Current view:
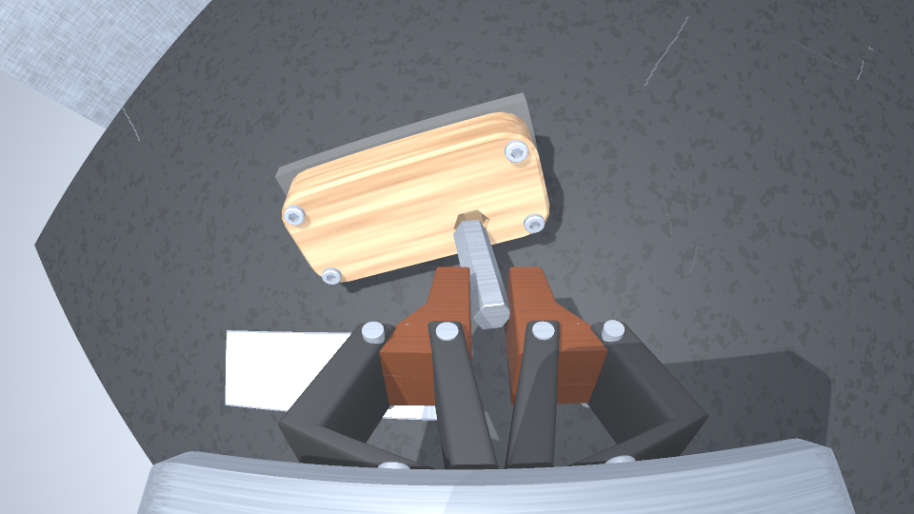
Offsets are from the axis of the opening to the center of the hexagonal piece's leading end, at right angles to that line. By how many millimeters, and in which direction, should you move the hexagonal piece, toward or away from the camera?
1.0 mm toward the camera

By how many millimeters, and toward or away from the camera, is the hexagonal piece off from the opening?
1.0 mm away from the camera.

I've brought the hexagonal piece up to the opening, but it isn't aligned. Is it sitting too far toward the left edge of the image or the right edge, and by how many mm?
The left edge, 0.9 mm

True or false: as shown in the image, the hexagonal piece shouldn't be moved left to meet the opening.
True

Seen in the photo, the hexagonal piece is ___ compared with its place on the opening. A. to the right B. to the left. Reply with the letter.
B

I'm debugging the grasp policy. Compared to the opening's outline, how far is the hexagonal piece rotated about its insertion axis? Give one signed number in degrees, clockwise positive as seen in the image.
16.3°

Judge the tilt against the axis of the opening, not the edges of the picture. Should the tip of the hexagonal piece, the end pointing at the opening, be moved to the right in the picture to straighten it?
Yes

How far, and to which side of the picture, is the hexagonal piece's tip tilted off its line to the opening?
5.2° to the left
